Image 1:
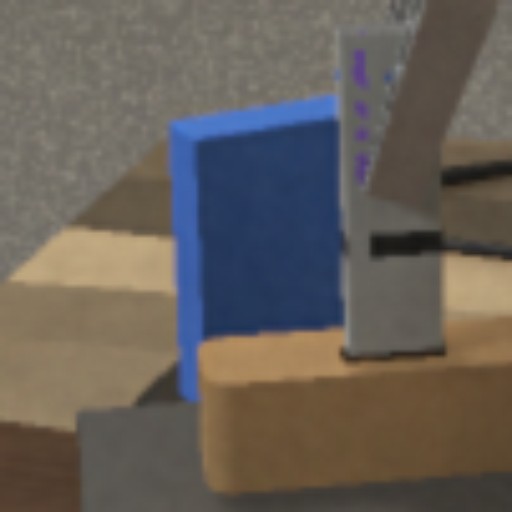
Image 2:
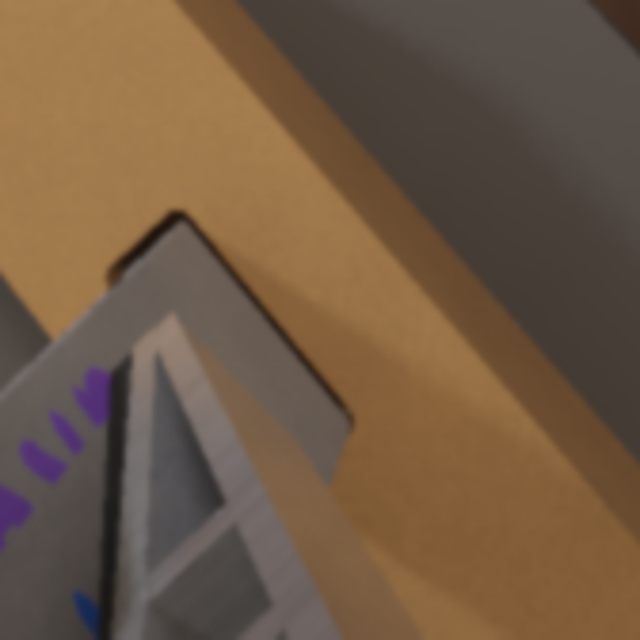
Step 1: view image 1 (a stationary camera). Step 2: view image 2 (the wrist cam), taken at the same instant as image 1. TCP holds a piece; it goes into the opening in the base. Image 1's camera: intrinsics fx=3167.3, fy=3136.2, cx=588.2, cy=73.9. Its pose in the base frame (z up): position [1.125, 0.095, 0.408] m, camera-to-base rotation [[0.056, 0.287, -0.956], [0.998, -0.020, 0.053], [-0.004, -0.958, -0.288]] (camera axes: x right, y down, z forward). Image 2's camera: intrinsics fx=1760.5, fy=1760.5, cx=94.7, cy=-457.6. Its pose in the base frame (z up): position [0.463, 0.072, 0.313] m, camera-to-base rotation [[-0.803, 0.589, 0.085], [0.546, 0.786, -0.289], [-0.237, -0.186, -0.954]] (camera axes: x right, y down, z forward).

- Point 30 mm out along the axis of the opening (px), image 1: (390, 217)
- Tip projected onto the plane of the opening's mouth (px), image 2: (234, 348)
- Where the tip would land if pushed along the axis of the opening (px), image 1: (394, 350)
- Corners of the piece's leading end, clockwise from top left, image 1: (344, 343), (439, 336), (445, 349), (348, 356)
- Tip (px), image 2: (232, 352)
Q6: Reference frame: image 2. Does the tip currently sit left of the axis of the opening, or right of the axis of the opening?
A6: Right
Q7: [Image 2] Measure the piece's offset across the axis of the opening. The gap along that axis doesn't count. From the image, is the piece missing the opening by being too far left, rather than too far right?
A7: No
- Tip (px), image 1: (394, 346)
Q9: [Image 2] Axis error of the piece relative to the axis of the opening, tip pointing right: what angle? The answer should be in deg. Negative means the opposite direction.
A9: -0.1
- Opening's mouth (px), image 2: (226, 348)
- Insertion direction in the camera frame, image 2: [0.24, 0.19, 0.95]
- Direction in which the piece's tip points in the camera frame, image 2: [0.24, 0.19, 0.95]
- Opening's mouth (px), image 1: (393, 351)
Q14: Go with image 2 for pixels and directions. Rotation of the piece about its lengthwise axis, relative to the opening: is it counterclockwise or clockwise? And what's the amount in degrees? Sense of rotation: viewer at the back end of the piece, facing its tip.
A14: 0.0 deg
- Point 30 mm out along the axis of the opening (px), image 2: (151, 462)
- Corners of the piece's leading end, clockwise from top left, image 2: (117, 281), (183, 219), (353, 425), (283, 490)
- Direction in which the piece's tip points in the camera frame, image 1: [0.00, 0.96, 0.29]
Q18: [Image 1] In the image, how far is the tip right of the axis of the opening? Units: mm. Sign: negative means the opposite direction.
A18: 0
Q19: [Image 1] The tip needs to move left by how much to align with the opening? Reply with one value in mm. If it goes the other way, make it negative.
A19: 0
